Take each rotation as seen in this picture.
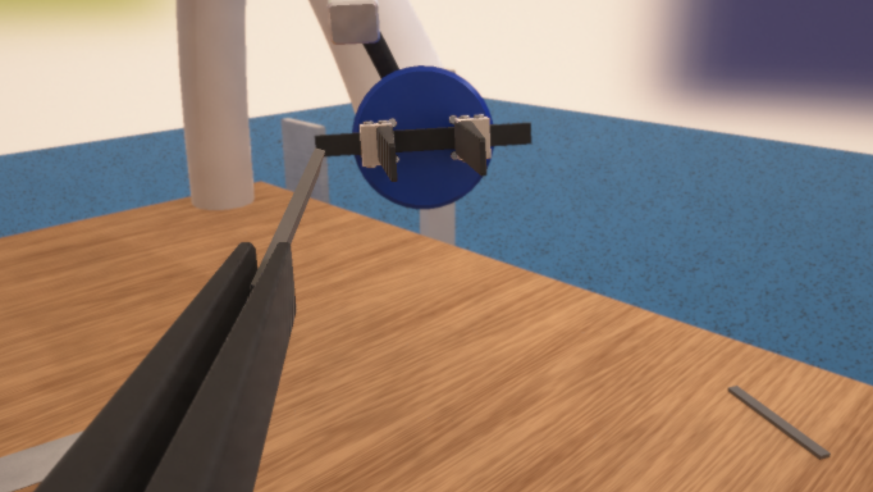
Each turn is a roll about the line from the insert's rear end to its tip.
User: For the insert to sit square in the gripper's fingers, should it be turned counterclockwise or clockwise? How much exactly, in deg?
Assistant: 17° counterclockwise
